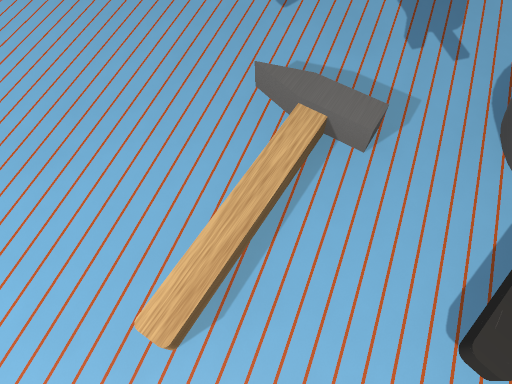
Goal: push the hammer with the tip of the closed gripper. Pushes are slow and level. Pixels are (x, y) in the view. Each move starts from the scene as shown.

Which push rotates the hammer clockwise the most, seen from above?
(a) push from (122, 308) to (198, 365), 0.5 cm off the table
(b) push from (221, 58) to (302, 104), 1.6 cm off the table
(b)

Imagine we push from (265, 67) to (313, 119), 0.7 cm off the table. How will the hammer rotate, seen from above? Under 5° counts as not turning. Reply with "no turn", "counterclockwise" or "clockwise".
counterclockwise

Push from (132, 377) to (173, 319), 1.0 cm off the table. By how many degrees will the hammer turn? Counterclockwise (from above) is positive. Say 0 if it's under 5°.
0
